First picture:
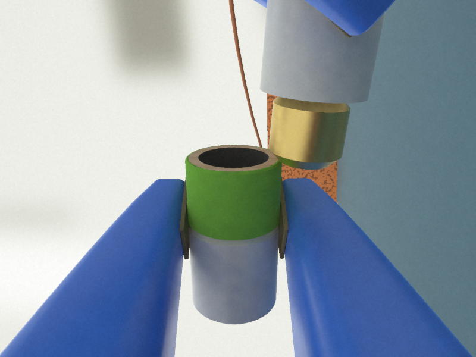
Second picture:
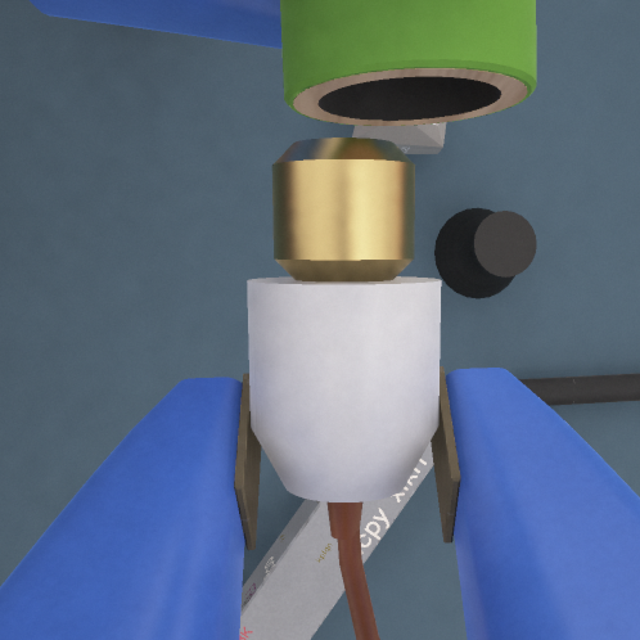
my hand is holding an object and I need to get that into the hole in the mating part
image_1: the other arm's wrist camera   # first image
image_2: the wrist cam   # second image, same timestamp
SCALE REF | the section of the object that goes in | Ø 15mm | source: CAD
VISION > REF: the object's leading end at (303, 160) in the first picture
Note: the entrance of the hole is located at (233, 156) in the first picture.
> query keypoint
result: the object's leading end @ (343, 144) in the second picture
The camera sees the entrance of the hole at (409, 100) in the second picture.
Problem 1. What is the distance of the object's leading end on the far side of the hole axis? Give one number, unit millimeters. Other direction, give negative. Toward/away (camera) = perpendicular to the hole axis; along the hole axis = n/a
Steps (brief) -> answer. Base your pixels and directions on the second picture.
The second picture: tip at (343, 144), hole at (409, 100)
The first picture: tip at (303, 160), hole at (233, 156)
Let g be the gap along the axis, d the offset away from the second picture's camera, and s the offset to the right in the second picture
s ≈ -6.3 mm
In the second picture it looks 3.9 mm out along the axis: 0.97 g + 0.22 d + 0.01 s = 3.9
In the first picture it looks 14.5 mm across the axis (right is positive): 1.0 d - 0.05 s = 14.5
Solving: g = 0.9 mm, d = 14.2 mm
Answer: +14.2
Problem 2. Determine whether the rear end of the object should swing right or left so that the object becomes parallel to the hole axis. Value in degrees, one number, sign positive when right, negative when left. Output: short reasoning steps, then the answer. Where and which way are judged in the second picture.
Tip at (343, 144)
30 mm back along its center line: (344, 425)
If it were straight, that would be at (353, 428)
The difference has a component of 9.4 px left
At about 9.13 px/mm, that's 9.4 / 9.13 = 1.0 mm
Its rear end leans asin(1.0 / 30) = 2° that way, so its tip points right
Answer: +2
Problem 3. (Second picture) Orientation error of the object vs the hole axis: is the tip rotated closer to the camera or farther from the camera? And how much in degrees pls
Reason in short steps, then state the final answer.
If it were straight, the object would be seen about 80° from end-on
It's seen about 83° from end-on
Its rear end leans 83 - 80 = 3° farther from the camera, so its tip points closer to the camera
Answer: Closer, 3°
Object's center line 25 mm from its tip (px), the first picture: (321, 31)
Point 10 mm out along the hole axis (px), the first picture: (233, 111)
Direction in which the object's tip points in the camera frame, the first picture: [-0.06, 0.92, 0.38]
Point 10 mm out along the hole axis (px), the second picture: (412, 218)
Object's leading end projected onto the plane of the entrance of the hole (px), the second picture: (343, 136)
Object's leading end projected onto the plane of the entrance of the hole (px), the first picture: (303, 164)
